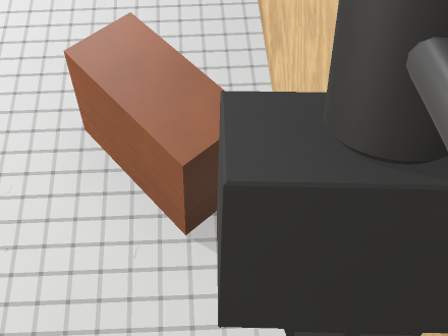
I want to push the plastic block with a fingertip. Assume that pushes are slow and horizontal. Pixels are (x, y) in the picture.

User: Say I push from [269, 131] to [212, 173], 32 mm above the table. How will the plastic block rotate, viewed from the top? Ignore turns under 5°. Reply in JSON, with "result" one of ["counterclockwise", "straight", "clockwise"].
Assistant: {"result": "clockwise"}
